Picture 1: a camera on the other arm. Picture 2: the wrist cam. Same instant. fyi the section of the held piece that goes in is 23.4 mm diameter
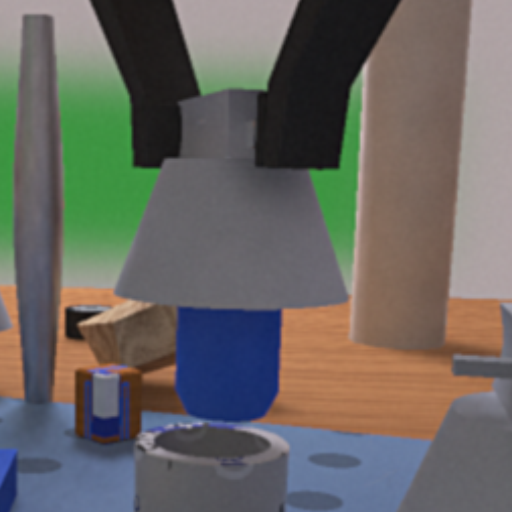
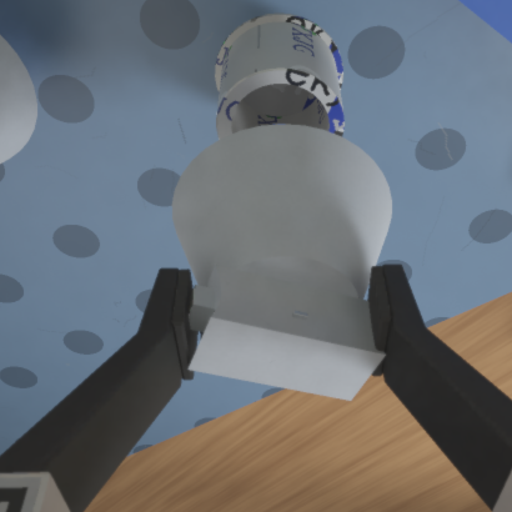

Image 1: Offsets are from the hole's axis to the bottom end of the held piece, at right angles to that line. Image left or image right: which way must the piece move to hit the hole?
Image left
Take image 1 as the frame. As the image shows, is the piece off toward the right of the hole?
Yes
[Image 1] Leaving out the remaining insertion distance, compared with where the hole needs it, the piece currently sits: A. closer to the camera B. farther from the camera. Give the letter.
B
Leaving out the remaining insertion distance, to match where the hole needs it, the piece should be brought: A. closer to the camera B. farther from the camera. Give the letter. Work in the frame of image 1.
A
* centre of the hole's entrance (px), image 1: (211, 441)
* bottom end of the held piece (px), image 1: (225, 412)
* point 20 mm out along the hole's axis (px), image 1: (215, 354)
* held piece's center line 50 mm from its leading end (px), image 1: (233, 187)
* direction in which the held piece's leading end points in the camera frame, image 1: [-0.02, 0.98, 0.20]
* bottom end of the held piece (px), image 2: (280, 152)
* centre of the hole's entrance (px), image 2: (280, 127)
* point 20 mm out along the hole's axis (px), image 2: (281, 171)
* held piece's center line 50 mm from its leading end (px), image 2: (284, 289)
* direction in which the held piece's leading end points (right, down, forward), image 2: [-0.03, -0.68, 0.74]
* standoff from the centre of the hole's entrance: 6.2 mm
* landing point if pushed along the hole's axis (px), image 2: (280, 139)
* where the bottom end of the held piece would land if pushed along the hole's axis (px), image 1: (224, 439)
